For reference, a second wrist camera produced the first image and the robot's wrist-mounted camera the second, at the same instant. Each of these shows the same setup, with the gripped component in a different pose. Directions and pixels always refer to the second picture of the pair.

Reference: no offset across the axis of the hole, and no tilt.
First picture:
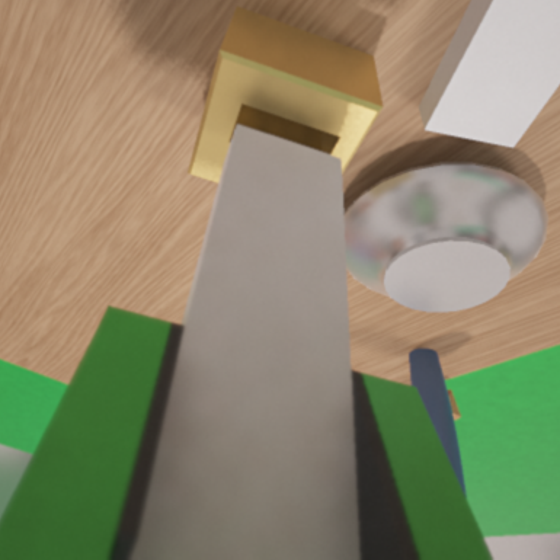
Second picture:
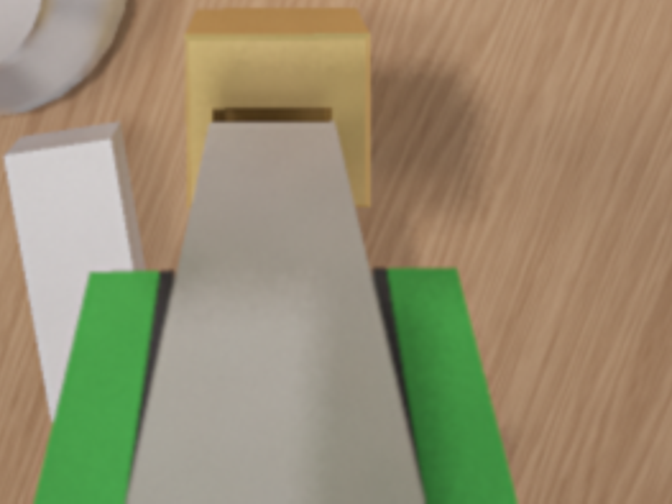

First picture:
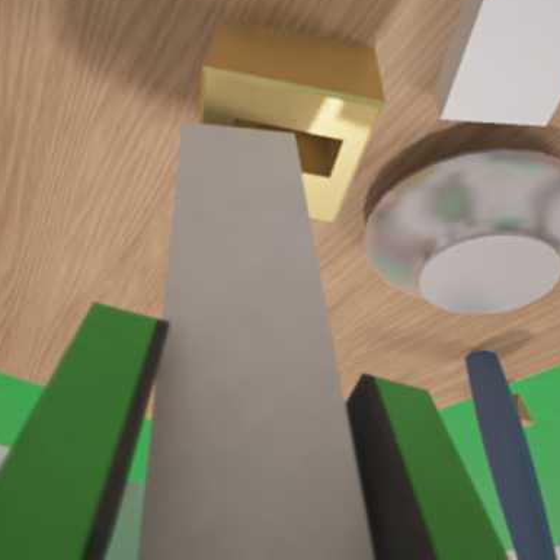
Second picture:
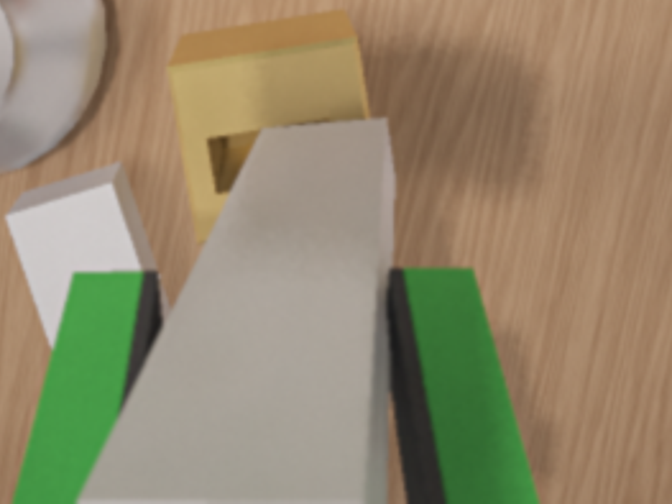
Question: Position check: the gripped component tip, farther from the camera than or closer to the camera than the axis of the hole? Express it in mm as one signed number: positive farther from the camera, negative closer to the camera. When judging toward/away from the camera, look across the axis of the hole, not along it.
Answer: -1.2

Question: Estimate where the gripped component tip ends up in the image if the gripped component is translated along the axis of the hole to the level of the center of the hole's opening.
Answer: [326, 146]

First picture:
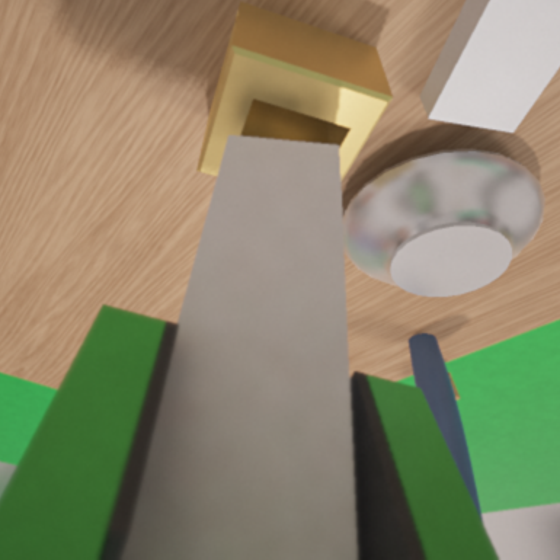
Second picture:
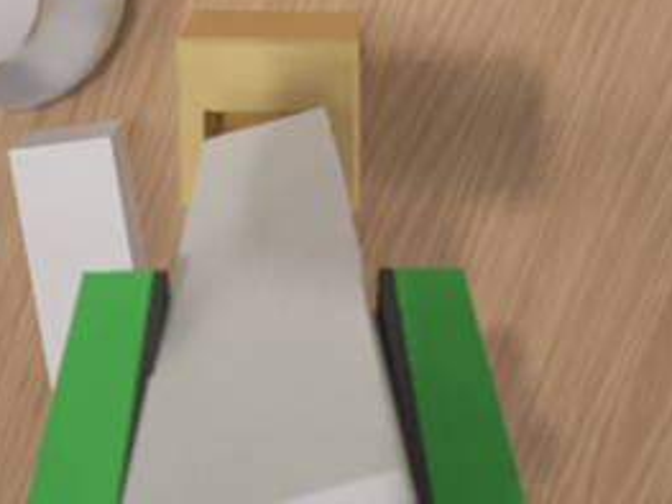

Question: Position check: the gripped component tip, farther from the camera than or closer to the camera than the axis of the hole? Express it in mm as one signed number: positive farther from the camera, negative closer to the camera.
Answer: -2.5

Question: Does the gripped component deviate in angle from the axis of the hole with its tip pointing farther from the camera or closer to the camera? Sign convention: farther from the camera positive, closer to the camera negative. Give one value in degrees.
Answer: 1

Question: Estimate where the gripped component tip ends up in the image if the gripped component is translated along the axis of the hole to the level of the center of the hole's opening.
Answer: [274, 131]

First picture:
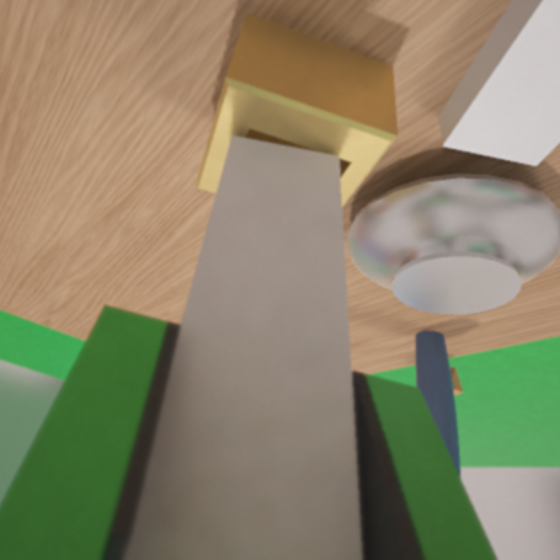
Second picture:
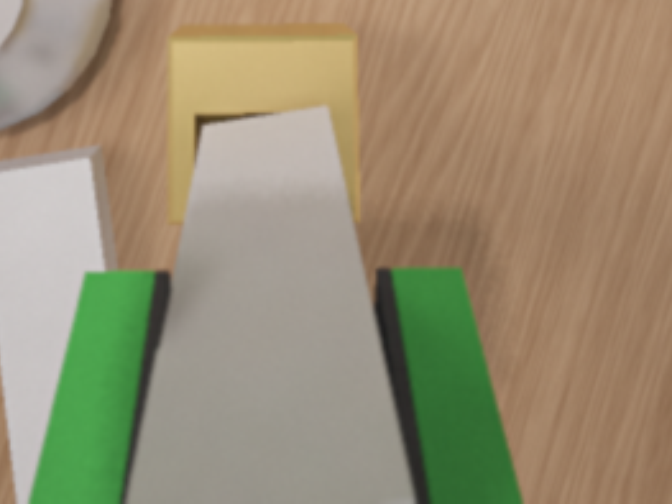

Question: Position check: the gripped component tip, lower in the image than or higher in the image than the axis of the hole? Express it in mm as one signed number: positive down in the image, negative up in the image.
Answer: -0.5

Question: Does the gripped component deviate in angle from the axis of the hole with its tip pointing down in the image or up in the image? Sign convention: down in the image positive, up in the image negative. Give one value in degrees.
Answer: -10

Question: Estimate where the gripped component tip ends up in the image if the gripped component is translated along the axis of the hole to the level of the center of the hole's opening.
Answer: [270, 141]
